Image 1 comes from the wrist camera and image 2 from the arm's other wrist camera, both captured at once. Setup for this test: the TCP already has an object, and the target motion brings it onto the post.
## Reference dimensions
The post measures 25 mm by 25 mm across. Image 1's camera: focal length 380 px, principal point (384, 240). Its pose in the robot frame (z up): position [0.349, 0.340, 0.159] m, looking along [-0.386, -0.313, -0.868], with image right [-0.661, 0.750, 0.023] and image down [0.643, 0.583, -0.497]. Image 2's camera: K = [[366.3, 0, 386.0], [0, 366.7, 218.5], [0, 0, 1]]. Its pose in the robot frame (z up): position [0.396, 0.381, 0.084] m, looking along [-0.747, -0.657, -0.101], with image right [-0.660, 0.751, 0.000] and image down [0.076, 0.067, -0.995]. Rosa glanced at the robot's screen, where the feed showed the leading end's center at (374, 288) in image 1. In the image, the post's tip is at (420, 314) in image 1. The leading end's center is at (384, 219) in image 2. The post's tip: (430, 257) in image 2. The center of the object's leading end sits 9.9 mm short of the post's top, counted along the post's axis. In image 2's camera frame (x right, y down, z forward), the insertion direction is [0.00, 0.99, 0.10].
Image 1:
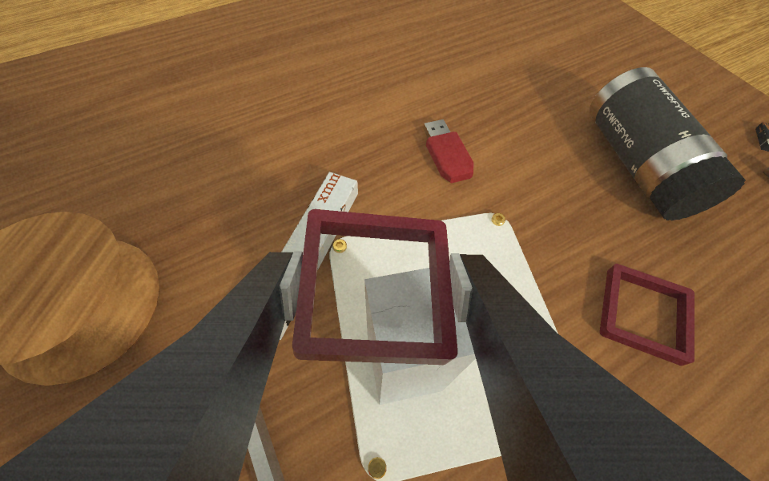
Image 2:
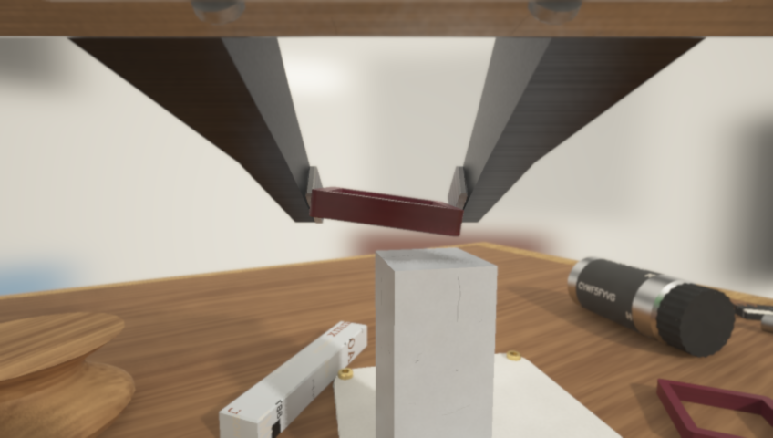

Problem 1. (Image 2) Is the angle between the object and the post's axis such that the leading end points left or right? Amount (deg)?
left, 8°

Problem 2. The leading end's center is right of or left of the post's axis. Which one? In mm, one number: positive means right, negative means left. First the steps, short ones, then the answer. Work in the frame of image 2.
Leading end at (384, 219), post at (430, 257)
Gap along the axis ≈ 9.9 mm
Pushed straight on, it lands at (384, 255)
Its miss has a component of 45.2 px left
Scale that way ≈ 3.75 px/mm
Offset = 45.2 / 3.75 = 12.1 mm
Final answer: -12.1

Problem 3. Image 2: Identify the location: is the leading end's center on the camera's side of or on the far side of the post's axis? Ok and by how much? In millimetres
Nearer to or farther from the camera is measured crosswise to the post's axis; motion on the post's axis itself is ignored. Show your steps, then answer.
Image 2: leading end at (384, 219), post at (430, 257)
Image 1: leading end at (374, 288), post at (420, 314)
Let g be the gap along the axis, d the offset away from image 2's camera, and s the offset to the right in image 2
s ≈ -12.1 mm
In image 2 it looks 10.0 mm out along the axis: 0.98 g + 0.2 d + 0.01 s = 10.0
In image 1 it looks 2.1 mm out along the axis: 0.34 g + 0.9 d + 0.26 s = 2.1
Solving: g = 9.9 mm, d = 2.1 mm
Final answer: far side, 2.1 mm

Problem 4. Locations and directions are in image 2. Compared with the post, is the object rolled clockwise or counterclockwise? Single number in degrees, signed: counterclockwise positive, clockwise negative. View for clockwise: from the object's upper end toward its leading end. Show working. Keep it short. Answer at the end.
Across its leading end, its midline runs from (321, 210) to (448, 227)
Matched to the post, that would run from (320, 211) to (444, 226)
So it's rolled about 12° clockwise
Final answer: -12
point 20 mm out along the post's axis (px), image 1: (430, 283)
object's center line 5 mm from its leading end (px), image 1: (377, 280)
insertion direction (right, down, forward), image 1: [-0.02, 0.50, 0.87]
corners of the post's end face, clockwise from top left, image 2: (375, 250), (456, 247), (497, 266), (394, 271)
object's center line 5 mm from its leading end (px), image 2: (387, 200)
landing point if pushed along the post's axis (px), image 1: (374, 303)
